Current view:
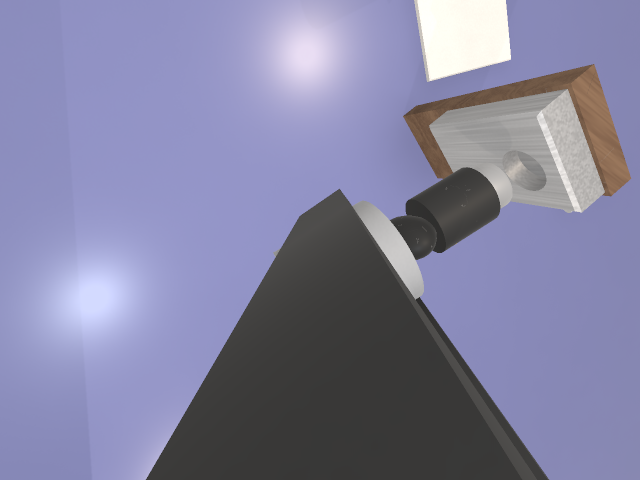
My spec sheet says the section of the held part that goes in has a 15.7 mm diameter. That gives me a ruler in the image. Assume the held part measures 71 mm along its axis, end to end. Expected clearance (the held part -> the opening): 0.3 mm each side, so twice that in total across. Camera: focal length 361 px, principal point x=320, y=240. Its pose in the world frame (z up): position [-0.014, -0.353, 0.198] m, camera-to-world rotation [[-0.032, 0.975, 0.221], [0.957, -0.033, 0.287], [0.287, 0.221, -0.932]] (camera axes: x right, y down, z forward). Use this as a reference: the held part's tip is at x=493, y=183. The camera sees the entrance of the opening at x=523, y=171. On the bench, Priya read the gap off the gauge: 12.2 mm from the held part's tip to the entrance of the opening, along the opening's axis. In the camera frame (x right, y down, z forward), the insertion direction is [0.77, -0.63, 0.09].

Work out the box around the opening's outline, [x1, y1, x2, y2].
[502, 150, 546, 190]
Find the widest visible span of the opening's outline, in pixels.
51 px
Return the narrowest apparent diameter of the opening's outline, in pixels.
31 px
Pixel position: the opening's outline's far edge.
x=511, y=180
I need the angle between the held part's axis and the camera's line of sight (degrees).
56 degrees
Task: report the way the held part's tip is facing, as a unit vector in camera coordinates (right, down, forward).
[0.85, -0.51, 0.14]
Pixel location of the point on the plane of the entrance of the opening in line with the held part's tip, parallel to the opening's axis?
x=521, y=160
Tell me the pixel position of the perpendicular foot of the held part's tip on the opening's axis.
x=496, y=193
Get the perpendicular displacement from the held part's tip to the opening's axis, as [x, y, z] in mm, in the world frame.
[3.3, 2.6, -1.1]
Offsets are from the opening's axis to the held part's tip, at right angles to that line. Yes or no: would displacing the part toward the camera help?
No
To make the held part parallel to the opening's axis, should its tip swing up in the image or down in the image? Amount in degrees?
Up, 7 degrees
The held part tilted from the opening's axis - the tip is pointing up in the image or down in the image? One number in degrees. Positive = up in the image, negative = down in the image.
-7
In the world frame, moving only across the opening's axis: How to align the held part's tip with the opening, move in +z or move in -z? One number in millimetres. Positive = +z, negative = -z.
-1.1
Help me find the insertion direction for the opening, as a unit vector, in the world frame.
[-0.62, 0.79, 0.00]
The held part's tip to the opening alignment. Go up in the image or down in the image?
Down
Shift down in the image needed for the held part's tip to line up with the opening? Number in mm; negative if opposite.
3.0
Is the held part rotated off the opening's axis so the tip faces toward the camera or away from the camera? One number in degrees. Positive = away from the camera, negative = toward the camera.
4
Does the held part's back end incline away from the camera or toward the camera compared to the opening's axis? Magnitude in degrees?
Toward, 4 degrees
